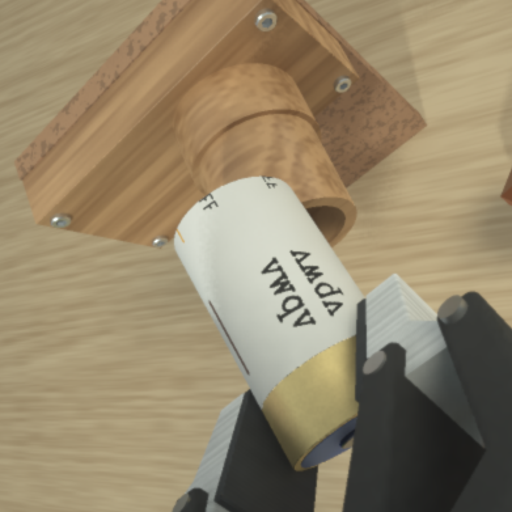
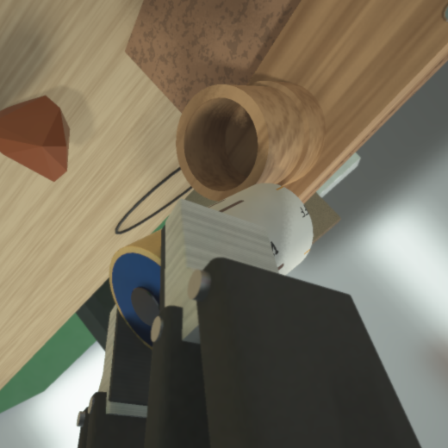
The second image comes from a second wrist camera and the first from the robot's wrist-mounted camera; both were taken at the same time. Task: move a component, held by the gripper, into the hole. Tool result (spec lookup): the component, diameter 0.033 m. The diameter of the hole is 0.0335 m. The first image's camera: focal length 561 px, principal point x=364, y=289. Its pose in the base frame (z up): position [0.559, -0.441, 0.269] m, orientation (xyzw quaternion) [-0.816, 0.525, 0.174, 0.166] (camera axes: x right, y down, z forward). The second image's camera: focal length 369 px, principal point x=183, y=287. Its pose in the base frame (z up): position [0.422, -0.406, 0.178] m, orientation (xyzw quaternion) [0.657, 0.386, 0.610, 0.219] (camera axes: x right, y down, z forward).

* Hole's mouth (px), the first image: x=298, y=238
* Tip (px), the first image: x=236, y=223
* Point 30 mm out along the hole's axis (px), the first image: x=337, y=319
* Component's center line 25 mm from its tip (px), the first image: x=282, y=299
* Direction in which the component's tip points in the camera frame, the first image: [-0.52, -0.77, 0.36]
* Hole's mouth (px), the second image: x=218, y=146
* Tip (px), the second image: x=269, y=228
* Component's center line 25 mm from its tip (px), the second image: x=229, y=254
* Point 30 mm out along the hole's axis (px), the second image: x=167, y=155
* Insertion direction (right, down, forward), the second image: [0.61, -0.36, 0.70]
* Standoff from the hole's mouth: 6 mm
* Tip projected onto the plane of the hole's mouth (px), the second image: x=276, y=224
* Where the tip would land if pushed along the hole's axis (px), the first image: x=228, y=205

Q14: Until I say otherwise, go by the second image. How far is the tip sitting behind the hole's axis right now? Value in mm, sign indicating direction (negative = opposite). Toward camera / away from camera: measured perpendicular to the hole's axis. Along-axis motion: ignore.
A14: -15

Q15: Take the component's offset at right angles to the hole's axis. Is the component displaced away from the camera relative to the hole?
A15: No

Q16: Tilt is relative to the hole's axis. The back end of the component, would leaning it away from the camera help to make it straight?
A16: No

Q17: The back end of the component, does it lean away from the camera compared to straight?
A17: Yes

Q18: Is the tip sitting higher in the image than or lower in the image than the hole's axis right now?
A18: Lower

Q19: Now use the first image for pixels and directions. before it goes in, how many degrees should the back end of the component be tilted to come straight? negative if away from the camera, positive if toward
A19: -3.7°

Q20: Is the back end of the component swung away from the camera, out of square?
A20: No

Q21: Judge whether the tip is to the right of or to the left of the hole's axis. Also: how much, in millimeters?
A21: Left, 14 mm

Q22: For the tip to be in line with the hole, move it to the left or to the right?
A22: Right
